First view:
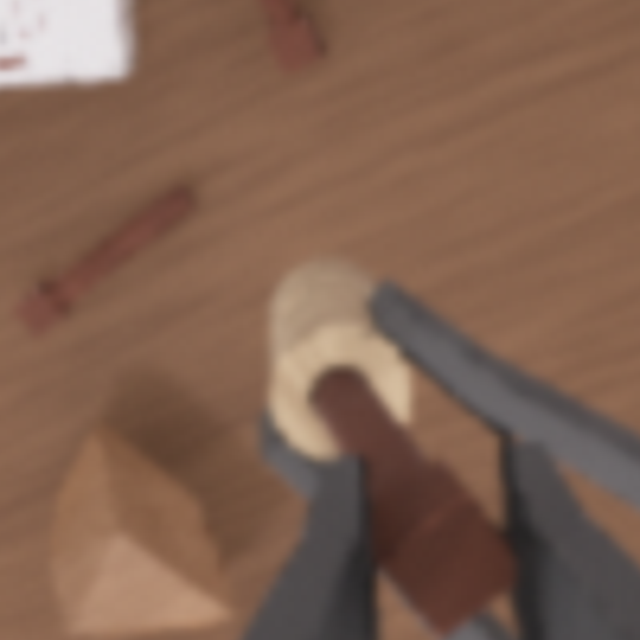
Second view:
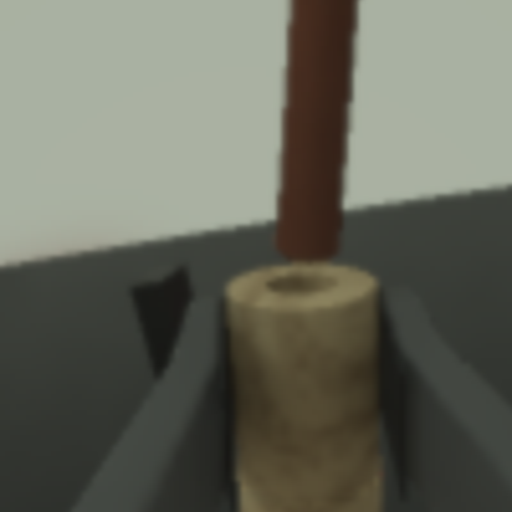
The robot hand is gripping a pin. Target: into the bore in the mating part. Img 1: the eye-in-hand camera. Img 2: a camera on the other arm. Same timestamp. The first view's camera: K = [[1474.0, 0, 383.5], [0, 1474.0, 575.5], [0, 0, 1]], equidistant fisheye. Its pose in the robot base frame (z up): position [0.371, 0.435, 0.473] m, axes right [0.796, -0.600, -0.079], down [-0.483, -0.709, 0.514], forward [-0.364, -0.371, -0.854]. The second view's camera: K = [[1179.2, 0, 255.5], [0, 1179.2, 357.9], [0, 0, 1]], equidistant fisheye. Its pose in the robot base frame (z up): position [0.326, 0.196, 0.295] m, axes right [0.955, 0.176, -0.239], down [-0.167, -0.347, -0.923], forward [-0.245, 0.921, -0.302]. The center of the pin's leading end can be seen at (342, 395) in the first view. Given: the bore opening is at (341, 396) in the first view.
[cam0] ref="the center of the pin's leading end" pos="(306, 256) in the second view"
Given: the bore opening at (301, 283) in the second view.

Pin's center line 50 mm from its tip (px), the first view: (409, 498)
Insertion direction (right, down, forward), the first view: [-0.07, -0.41, 0.91]
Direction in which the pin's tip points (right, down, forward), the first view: [-0.20, -0.39, 0.90]
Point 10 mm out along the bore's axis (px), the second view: (298, 221)
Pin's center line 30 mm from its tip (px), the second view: (320, 66)
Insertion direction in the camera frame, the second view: [0.05, 0.94, 0.34]
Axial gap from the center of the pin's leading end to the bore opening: 4.0 mm
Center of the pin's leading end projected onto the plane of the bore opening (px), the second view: (307, 281)
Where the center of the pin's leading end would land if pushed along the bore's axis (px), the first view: (340, 388)
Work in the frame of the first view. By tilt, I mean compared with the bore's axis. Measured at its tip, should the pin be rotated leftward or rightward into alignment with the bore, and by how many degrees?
Rightward, 7.7°
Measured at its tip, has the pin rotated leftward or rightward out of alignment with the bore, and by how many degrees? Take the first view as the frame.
Leftward, 7.7°
